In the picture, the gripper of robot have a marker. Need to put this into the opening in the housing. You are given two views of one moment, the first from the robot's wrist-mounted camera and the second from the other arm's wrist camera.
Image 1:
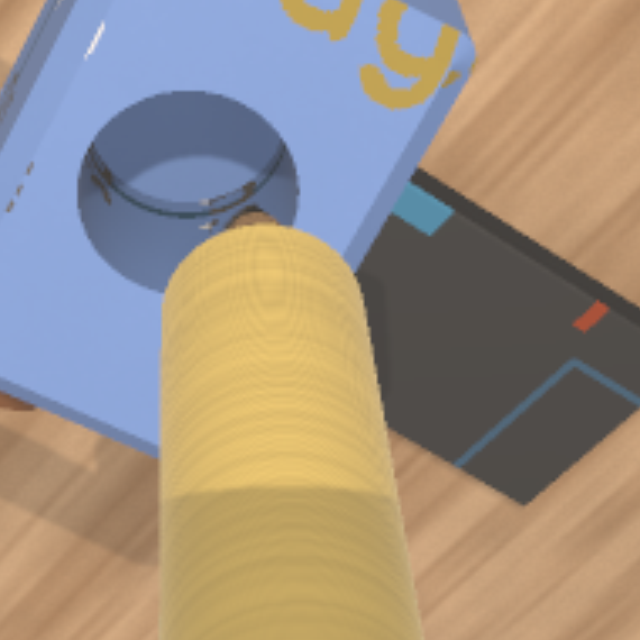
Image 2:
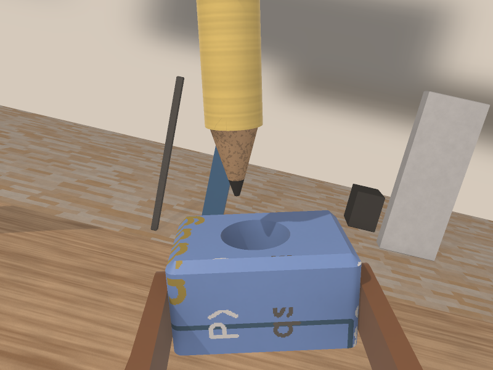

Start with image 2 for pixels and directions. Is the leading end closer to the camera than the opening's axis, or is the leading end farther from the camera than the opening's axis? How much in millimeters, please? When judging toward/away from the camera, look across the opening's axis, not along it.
3.4 mm farther

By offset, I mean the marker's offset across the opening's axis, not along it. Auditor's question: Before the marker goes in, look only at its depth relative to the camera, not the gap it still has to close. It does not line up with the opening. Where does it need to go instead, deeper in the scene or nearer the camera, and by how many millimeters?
Nearer the camera, 3.4 mm
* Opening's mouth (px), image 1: (188, 195)
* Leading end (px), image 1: (253, 214)
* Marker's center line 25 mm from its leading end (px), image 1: (266, 358)
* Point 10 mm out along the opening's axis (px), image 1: (189, 244)
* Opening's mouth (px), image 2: (255, 233)
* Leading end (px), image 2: (237, 195)
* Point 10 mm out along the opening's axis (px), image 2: (254, 197)
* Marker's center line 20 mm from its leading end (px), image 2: (233, 119)
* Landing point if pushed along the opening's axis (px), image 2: (238, 228)
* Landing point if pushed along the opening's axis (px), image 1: (249, 168)
